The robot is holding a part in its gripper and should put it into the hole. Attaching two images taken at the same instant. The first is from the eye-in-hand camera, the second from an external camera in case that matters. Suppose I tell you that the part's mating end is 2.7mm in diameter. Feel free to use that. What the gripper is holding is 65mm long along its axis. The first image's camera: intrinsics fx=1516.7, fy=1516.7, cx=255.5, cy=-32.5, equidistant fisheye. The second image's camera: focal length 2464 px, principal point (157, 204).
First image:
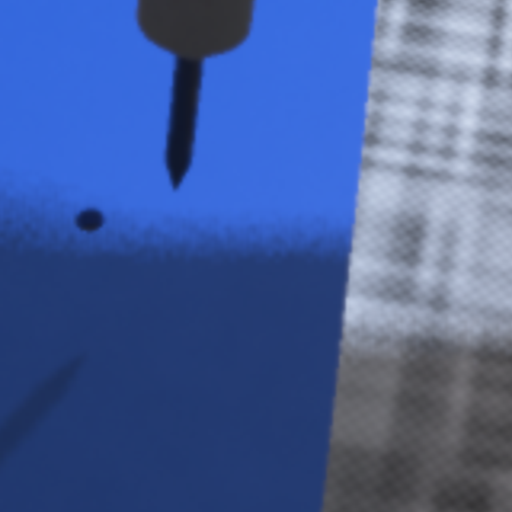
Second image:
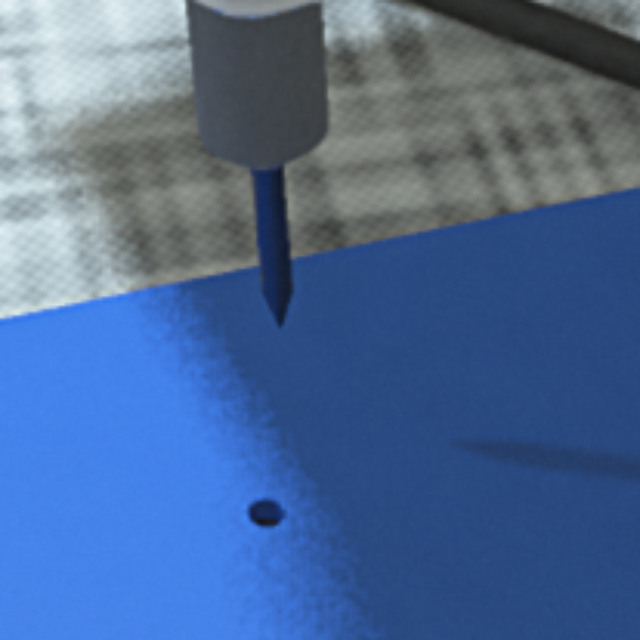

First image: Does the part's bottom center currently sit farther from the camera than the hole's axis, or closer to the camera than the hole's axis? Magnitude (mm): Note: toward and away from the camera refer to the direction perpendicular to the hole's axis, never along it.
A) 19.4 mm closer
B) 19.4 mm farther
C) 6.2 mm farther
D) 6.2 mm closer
D
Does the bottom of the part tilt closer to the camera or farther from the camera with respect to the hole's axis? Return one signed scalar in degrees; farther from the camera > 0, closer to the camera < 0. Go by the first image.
-3
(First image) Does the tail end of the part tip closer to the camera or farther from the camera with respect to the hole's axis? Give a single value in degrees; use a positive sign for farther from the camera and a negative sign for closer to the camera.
+3
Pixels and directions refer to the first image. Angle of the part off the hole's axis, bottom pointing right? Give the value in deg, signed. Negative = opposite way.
-5
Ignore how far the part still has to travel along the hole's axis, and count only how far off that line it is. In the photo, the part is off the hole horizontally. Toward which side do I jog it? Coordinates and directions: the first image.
The left side
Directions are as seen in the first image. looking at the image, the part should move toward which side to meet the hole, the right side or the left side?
the left side
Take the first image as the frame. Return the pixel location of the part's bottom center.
(175, 189)
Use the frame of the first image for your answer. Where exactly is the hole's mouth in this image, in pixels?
(89, 219)
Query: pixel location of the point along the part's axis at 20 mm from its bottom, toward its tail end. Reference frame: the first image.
(192, 35)
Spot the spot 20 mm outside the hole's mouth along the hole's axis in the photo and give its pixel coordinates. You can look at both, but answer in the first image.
(79, 88)
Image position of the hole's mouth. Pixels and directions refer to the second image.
(266, 512)
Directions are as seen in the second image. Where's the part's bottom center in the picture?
(280, 325)
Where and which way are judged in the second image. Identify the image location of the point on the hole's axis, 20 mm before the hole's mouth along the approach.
(272, 351)
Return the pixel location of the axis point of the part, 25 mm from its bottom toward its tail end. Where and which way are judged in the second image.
(261, 93)
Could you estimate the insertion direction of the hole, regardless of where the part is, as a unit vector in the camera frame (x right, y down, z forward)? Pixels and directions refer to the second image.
[0.01, 0.72, 0.69]
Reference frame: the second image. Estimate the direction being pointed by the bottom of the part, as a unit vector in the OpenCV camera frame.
[0.09, 0.75, 0.65]
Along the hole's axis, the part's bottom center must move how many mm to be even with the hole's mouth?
11.5 mm
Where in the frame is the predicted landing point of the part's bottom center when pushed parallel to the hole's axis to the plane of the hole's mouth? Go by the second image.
(276, 415)
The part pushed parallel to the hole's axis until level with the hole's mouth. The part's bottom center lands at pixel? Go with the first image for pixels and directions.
(176, 260)
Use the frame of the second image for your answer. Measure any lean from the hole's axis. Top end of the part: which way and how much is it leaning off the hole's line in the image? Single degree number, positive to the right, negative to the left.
-5°
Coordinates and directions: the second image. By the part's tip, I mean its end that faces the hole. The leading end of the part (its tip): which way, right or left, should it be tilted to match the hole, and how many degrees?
Left, 5°
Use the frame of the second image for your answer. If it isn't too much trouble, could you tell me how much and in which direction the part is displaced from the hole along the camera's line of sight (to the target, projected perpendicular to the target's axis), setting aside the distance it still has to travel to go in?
10.9 mm away from the camera
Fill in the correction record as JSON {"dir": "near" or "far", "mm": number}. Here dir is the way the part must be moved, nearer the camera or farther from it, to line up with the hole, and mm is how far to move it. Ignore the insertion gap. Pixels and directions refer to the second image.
{"dir": "near", "mm": 10.9}
